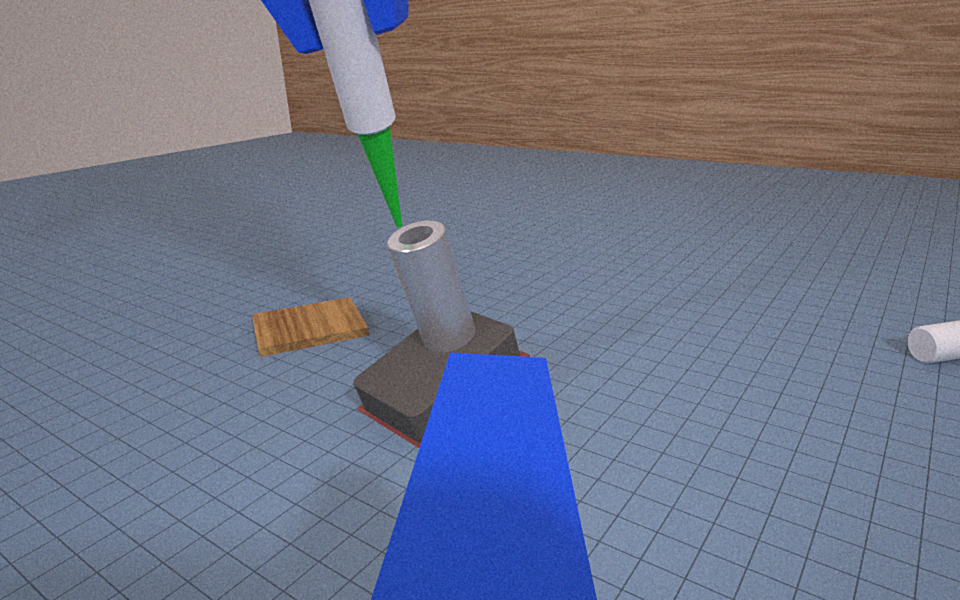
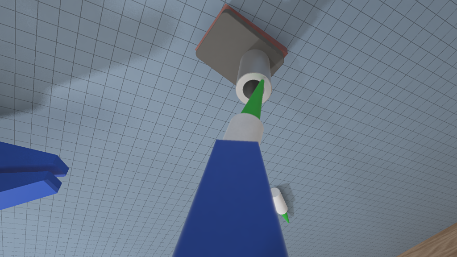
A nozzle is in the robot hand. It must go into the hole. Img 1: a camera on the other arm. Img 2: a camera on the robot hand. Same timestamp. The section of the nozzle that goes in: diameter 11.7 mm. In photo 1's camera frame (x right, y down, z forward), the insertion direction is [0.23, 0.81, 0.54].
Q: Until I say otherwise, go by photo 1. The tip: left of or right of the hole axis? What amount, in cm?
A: 0.47 cm left
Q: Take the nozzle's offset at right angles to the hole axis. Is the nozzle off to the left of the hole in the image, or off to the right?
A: It's off to the left.
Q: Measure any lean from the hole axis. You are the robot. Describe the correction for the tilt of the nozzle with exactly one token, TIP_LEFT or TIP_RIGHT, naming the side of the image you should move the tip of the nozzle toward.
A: TIP_RIGHT
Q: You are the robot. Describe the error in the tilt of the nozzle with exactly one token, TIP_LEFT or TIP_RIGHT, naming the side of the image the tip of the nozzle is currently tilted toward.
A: TIP_LEFT
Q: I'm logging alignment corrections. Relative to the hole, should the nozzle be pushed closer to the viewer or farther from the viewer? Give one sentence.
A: It should be pushed closer to the viewer.
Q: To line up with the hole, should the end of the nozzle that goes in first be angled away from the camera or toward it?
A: toward
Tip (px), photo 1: [399, 225]
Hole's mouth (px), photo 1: [415, 235]
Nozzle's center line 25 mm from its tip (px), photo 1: [384, 169]
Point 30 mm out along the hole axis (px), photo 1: [390, 160]
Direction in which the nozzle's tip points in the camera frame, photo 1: [0.12, 0.71, 0.70]
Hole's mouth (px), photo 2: [253, 89]
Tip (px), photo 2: [262, 81]
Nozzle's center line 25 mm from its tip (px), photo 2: [254, 104]
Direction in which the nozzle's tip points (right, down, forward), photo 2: [0.26, -0.63, 0.73]
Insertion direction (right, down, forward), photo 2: [0.10, -0.54, 0.84]
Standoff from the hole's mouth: 0.24 cm
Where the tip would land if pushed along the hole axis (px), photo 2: [262, 79]
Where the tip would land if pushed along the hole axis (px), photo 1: [401, 231]
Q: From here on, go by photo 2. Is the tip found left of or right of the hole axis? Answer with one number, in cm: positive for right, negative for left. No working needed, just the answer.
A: 0.53
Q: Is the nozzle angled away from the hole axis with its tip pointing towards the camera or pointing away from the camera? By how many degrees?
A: 7 degrees towards
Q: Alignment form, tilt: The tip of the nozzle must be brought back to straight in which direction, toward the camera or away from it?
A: The tip must be brought back 7° away from the camera.
